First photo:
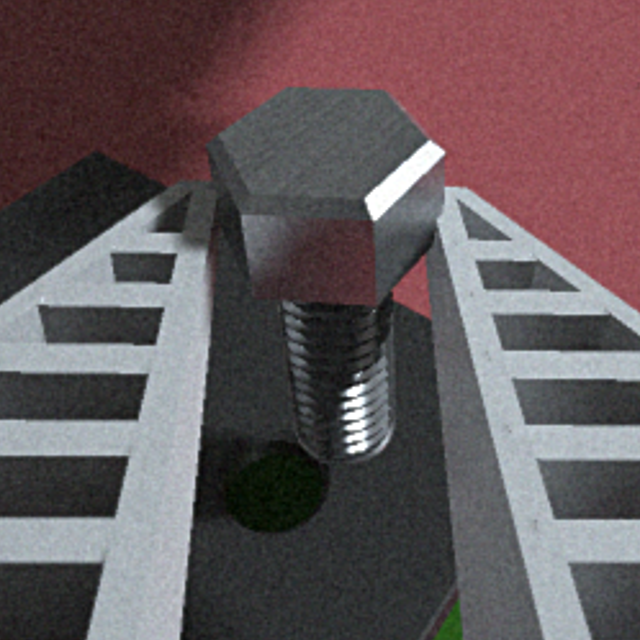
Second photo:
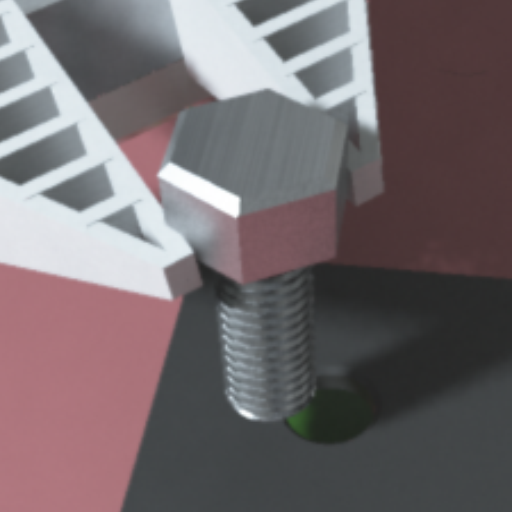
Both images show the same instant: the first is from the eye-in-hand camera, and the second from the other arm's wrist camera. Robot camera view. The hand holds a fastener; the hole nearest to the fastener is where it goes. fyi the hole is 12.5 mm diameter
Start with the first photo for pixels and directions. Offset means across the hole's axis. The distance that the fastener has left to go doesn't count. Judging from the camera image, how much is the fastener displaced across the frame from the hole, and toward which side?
9 mm toward the right
